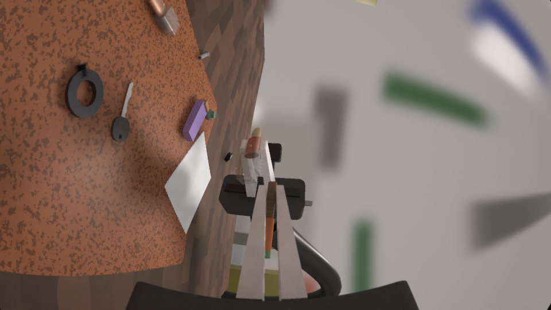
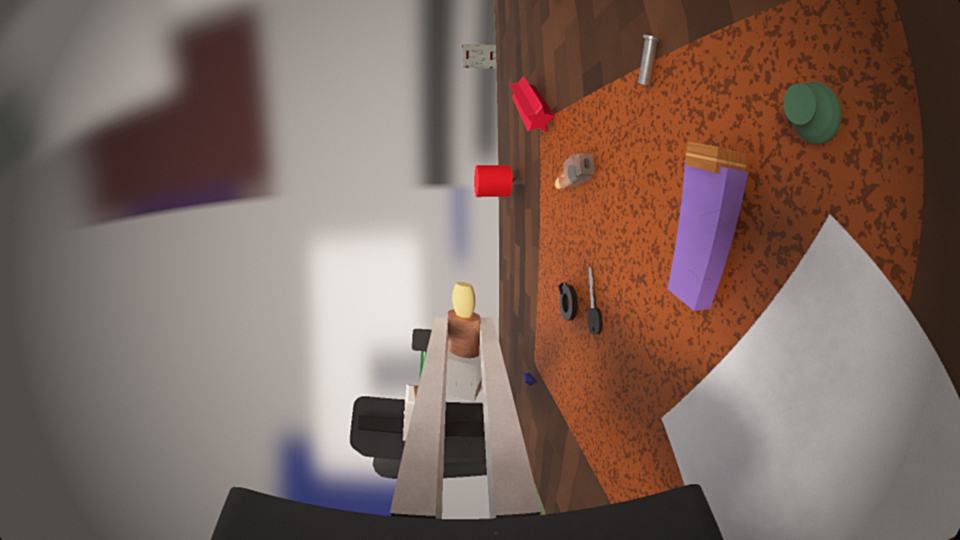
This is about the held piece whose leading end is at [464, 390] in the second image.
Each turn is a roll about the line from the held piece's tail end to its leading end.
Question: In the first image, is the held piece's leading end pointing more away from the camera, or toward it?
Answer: Toward

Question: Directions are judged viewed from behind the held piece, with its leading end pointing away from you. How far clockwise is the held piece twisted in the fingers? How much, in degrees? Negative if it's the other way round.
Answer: 20

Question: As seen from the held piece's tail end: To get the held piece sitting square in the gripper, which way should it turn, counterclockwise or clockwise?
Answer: Counterclockwise

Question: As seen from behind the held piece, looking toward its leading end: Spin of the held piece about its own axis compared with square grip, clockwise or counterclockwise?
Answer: Clockwise

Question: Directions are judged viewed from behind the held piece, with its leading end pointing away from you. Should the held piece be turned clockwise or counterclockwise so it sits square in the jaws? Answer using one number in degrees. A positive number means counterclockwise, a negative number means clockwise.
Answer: 20
